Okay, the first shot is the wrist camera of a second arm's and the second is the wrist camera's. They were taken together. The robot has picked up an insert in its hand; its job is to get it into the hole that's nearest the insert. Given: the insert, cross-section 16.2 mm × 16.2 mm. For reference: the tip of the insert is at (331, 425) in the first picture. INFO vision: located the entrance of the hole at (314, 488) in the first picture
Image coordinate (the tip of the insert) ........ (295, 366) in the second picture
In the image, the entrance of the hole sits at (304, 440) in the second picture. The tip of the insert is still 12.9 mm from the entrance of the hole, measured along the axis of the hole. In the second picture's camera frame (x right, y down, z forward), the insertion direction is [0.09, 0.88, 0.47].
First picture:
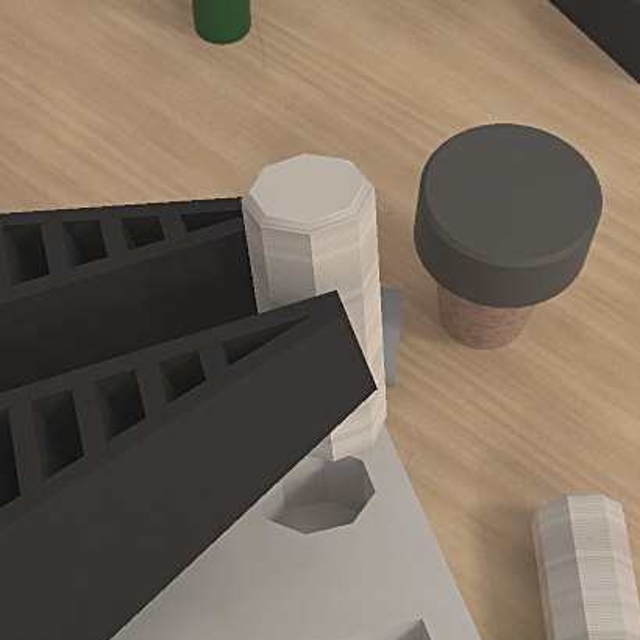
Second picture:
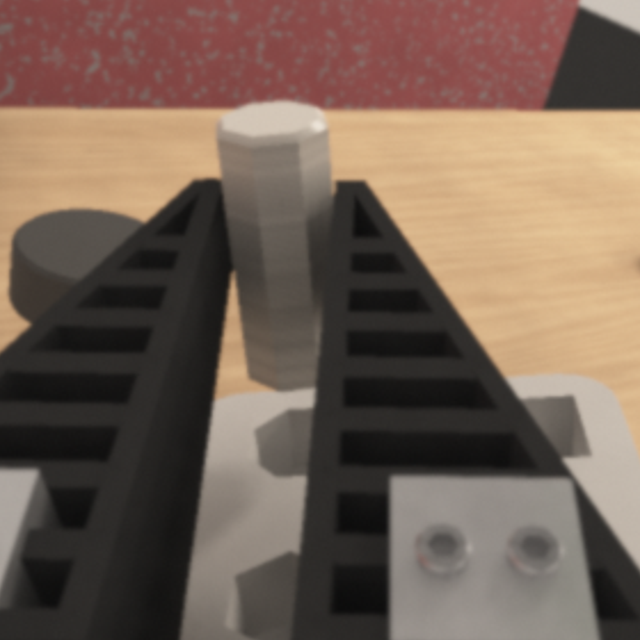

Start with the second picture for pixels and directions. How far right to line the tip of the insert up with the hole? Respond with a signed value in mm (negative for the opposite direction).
-0.4
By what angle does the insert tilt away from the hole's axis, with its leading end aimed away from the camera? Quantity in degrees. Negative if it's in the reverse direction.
2
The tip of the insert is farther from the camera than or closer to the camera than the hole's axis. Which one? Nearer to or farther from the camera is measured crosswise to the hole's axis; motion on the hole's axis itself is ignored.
farther
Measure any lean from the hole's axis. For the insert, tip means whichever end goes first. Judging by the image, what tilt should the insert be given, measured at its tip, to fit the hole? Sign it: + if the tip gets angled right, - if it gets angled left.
2°
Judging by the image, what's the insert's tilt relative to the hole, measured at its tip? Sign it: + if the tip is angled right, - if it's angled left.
-2°
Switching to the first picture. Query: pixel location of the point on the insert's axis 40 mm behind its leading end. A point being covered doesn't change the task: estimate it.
(309, 216)
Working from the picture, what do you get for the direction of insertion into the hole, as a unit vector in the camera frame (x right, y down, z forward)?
[0.07, 0.70, 0.71]
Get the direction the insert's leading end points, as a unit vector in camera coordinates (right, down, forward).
[0.08, 0.67, 0.74]
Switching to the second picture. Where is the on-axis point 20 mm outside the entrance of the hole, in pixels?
(289, 343)
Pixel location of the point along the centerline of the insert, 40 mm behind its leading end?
(273, 147)
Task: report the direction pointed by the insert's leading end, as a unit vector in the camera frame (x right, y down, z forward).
[0.05, 0.87, 0.49]
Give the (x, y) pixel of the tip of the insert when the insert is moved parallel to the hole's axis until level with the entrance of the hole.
(304, 427)
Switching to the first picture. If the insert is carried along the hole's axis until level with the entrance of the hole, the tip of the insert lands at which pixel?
(336, 482)
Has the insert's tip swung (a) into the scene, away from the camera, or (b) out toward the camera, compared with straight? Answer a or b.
a
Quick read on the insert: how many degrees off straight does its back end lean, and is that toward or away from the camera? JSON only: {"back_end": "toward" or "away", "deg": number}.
{"back_end": "toward", "deg": 3}
